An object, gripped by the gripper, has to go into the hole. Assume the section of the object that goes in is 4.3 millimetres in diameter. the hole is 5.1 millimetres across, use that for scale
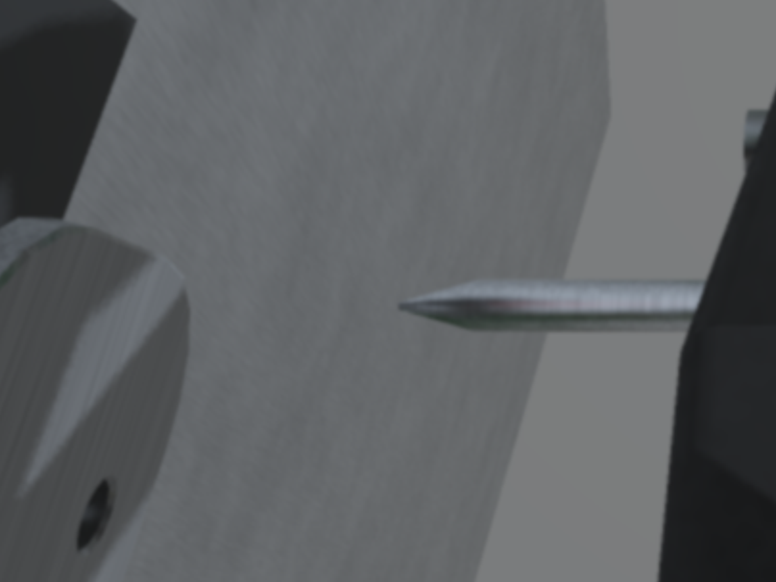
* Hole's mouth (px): [97, 515]
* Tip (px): [399, 306]
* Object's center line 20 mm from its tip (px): [641, 306]
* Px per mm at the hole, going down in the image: 14.6
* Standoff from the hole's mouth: 1.53 cm
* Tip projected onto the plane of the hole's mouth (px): [212, 266]

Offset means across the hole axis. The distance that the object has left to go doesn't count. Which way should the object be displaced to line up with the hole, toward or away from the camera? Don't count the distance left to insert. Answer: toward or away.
toward

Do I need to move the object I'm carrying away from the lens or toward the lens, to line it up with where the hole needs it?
I need to move it toward the lens.

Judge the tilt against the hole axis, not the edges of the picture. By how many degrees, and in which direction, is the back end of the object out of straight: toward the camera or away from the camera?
8.8°, toward the camera

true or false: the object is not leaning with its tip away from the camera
false
